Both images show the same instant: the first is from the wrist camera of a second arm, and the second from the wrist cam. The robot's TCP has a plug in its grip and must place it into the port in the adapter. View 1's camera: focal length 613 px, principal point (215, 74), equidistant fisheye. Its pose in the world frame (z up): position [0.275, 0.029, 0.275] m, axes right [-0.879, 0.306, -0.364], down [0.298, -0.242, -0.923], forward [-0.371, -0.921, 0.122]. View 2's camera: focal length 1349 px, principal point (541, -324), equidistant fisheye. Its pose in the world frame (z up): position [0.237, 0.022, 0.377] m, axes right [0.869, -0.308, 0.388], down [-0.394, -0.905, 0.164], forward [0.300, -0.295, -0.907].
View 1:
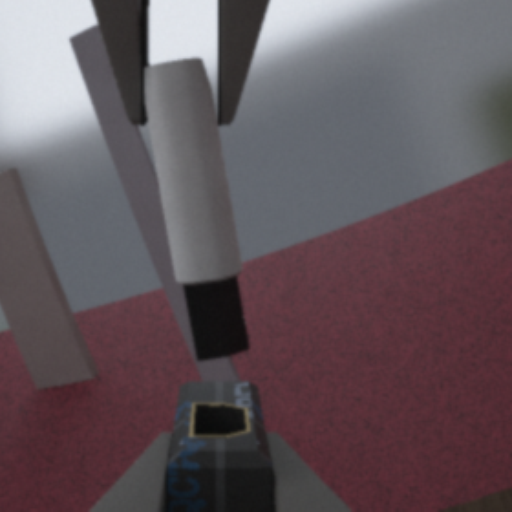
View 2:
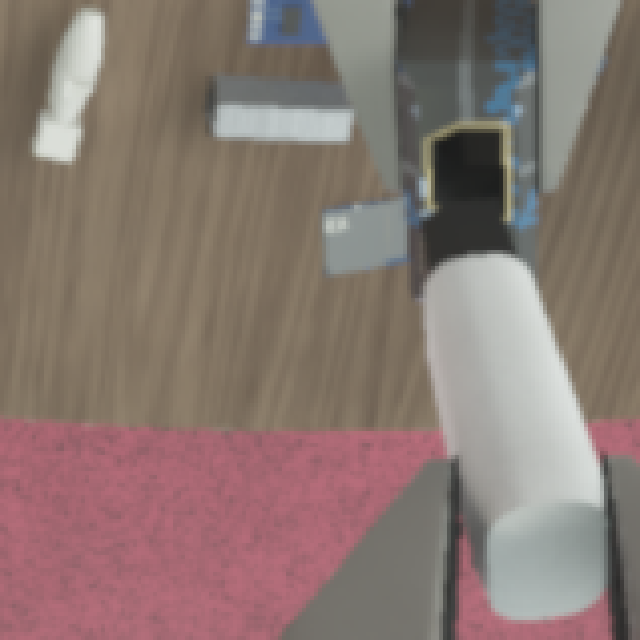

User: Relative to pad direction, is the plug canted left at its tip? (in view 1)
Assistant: No
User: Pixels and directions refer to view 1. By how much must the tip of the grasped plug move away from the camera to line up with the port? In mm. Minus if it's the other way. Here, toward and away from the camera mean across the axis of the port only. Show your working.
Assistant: View 1: tip at (223, 346), port at (219, 419)
View 2: tip at (459, 247), port at (468, 173)
Let g be the gap along the axis, d the offset away from view 1's camera, and s the offset to the right in view 1
s ≈ 0.7 mm
In view 1 it looks 15.2 mm out along the axis: 0.9 g + 0.44 d = 15.2
In view 2 it looks 9.8 mm out along the axis: 0.5 g + 0.87 d + 0.05 s = 9.8
Solving: g = 15.9 mm, d = 2.1 mm
Final answer: -2.1
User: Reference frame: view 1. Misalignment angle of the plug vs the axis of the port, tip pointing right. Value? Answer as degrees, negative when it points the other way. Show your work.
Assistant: Tip at (223, 346)
50 mm back along its center line: (180, 101)
If it were straight, that would be at (223, 97)
The difference has a component of 43.3 px left
At about 5.11 px/mm, that's 43.3 / 5.11 = 8.5 mm
Its back end leans asin(8.5 / 50) = 10° that way, so its tip points right
Final answer: 10
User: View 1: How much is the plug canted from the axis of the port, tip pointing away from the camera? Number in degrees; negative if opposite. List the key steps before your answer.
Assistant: If it were straight, the plug would be seen about 71° from end-on
It's seen about 72° from end-on
Its back end leans 72 - 71 = 1° away from the camera, so its tip points towards the camera
Final answer: -1
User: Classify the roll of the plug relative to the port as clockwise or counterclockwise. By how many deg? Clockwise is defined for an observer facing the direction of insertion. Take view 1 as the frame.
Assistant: 0°
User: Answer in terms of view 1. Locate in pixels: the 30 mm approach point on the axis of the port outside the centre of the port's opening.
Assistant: (220, 281)
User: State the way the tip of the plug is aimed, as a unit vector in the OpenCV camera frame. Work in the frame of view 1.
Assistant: [0.17, 0.98, -0.12]
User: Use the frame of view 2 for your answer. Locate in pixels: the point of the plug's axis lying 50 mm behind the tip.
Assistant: (533, 514)
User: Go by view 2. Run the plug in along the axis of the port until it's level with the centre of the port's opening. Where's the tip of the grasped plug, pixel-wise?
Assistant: (463, 186)
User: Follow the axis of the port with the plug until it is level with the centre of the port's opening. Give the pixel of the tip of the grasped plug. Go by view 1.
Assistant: (223, 415)
